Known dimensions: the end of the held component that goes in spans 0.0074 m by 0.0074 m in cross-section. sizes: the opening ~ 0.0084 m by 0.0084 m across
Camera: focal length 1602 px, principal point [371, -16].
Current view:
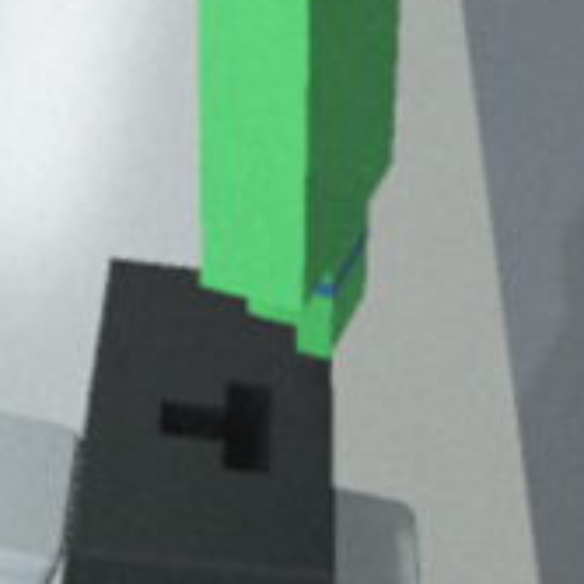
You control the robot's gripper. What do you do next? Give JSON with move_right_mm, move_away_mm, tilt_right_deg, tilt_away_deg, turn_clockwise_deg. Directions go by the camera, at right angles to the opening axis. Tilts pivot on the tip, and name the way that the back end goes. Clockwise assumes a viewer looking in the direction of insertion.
{"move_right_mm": -4.2, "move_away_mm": -2.9, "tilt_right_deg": 10, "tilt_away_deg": -4, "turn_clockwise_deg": -22}

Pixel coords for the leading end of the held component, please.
[300, 315]

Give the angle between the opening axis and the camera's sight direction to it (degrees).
40.9

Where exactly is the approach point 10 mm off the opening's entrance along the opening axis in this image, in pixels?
[237, 330]

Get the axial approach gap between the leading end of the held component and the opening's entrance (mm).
10.0

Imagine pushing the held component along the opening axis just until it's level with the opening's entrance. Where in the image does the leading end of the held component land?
[277, 407]

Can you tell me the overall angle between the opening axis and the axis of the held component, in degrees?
10.9
